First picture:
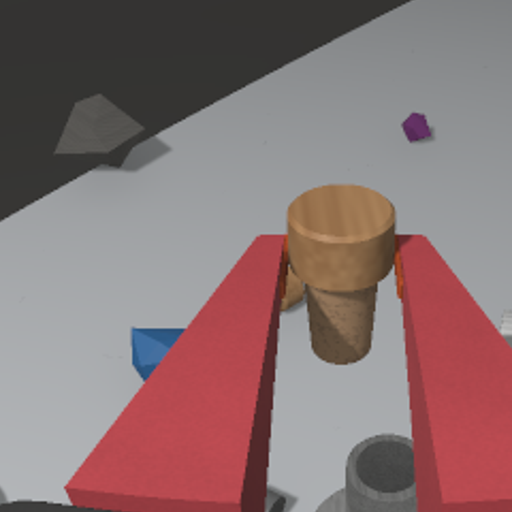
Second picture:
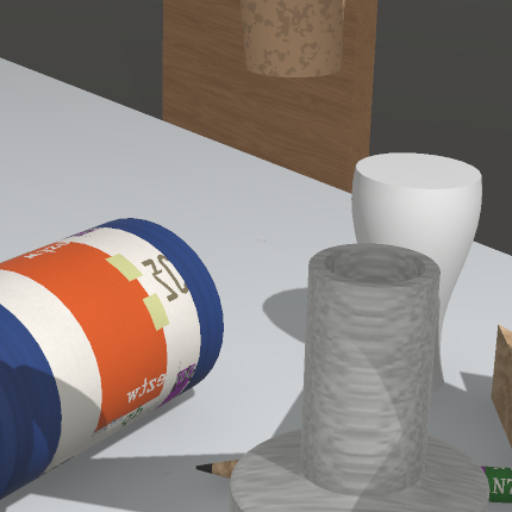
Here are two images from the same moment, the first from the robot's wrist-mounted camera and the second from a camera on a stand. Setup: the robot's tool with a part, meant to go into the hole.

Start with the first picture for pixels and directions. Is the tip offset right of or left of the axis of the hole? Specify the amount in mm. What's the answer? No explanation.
left, 13.3 mm
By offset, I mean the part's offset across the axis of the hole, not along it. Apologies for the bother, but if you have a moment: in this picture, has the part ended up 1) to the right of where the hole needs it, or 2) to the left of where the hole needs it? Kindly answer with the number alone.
2
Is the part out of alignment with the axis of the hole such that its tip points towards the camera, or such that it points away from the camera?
towards
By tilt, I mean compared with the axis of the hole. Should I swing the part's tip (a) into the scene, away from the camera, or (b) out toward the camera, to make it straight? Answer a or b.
a
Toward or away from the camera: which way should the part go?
Toward the camera
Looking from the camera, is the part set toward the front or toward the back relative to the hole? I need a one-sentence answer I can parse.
It is set toward the back.
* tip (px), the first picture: [341, 344]
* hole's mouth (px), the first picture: [388, 466]
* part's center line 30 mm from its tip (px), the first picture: [341, 243]
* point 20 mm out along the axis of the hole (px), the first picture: [392, 421]
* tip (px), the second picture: [294, 67]
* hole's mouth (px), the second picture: [375, 264]
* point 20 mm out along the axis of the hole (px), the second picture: [381, 153]
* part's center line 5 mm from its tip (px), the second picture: [293, 35]
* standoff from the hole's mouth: 35.5 mm
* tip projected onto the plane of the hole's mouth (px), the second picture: [286, 280]
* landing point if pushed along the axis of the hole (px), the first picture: [341, 431]
